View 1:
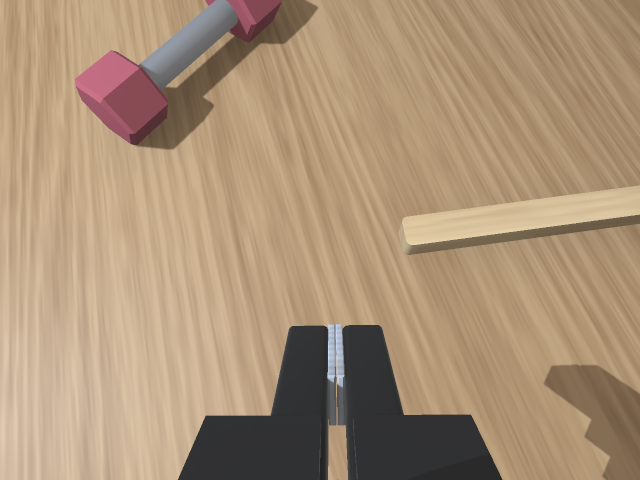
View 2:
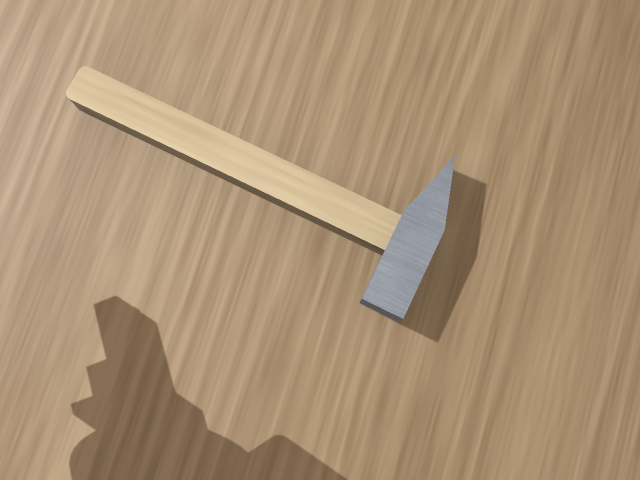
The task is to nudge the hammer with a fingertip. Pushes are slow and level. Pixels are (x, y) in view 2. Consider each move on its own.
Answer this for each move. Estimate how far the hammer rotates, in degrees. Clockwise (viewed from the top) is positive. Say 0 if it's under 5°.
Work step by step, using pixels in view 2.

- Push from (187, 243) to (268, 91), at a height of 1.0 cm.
Center of mass: (386, 237)
Looking along the push, its line passes 9.8 cm left of the center of mass.
Pushing on the left turns it clockwise.
Answer: 31

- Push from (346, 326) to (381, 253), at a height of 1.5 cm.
Center of mass: (386, 237)
Looking along the push, its line passes 0.1 cm right of the center of mass.
That leaves almost no lever to turn it.
Answer: 0

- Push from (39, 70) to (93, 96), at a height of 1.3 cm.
Center of mass: (386, 237)
Looking along the push, its line passes 0.1 cm left of the center of mass.
That leaves almost no lever to turn it.
Answer: 0
